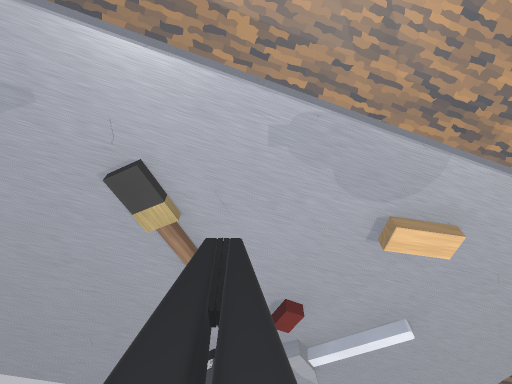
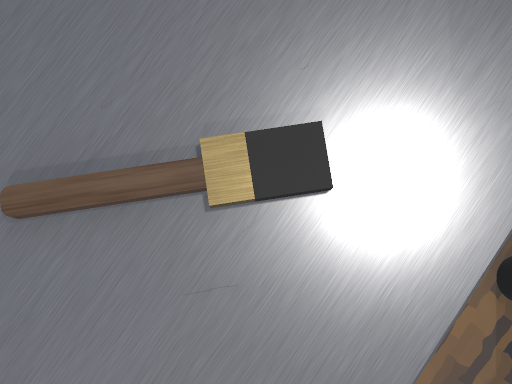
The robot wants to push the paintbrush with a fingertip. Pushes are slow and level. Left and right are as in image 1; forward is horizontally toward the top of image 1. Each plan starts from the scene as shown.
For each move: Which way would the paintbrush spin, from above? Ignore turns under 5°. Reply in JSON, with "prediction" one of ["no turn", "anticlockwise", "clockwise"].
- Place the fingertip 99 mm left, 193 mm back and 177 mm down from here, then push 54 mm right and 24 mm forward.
{"prediction": "anticlockwise"}
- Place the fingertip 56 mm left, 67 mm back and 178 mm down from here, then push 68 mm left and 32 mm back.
{"prediction": "anticlockwise"}
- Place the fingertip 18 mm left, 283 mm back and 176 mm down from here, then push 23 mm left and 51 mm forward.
{"prediction": "no turn"}
